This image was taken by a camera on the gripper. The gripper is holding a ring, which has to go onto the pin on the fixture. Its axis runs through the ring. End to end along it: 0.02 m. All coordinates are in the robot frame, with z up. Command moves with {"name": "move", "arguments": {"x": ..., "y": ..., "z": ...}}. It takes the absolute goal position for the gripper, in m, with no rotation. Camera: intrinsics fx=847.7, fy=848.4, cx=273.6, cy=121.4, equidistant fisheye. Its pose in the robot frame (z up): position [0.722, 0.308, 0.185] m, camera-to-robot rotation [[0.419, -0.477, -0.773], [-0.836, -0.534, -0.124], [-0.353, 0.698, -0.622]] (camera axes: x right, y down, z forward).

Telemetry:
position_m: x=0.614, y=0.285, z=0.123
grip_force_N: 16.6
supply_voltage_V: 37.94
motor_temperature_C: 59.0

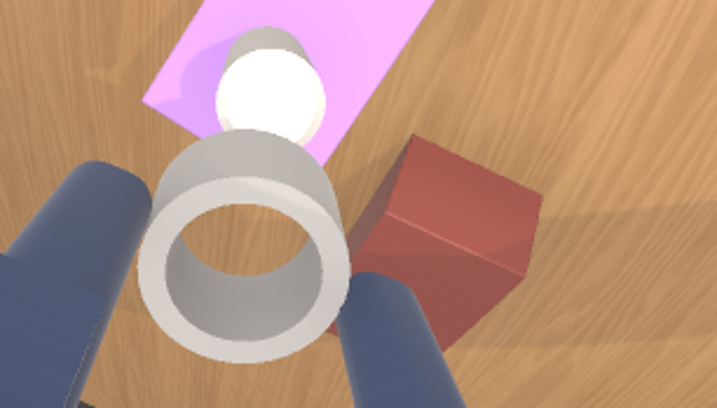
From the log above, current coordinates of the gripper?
x=0.614, y=0.285, z=0.123
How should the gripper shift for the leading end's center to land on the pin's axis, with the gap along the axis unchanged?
{"name": "move", "arguments": {"x": 0.625, "y": 0.290, "z": 0.113}}
